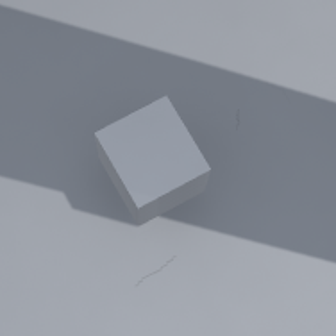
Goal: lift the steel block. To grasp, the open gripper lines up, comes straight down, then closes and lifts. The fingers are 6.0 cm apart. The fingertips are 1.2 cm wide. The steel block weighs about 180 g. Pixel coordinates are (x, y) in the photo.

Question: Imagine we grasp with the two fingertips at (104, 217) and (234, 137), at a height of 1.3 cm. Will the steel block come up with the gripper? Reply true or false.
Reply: true
